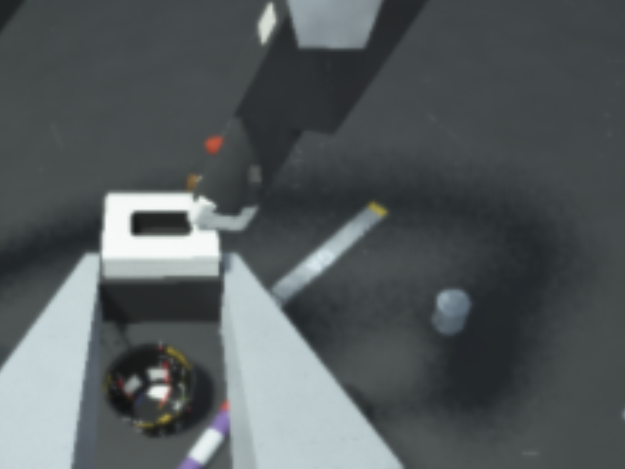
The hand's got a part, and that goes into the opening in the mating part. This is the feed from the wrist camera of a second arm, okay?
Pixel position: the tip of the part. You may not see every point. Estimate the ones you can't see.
(215, 214)
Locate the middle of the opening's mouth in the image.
(160, 223)
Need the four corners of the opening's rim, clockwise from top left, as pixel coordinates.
(129, 210), (191, 209), (193, 236), (128, 237)
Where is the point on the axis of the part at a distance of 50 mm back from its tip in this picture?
(306, 65)
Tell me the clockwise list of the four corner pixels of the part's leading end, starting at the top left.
(188, 197), (240, 204), (242, 231), (189, 224)
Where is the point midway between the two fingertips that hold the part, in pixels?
(327, 21)
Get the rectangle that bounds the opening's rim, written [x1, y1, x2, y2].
[128, 209, 193, 237]
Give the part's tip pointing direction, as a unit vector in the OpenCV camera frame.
[-0.28, 0.60, 0.75]
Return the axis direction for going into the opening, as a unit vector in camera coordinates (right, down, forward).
[-0.01, 0.79, 0.62]
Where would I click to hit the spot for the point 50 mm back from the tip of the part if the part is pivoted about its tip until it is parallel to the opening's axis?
(228, 20)
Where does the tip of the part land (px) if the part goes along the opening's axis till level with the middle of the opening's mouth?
(215, 221)
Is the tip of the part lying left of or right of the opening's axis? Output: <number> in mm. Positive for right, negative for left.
12.8
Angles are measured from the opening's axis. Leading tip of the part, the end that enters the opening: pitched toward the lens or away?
Away
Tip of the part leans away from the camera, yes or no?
Yes
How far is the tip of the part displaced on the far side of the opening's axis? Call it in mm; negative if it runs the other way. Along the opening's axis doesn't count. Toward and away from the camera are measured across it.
1.1
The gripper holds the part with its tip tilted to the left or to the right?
The tip is tilted to the left.
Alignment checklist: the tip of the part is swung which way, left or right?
left
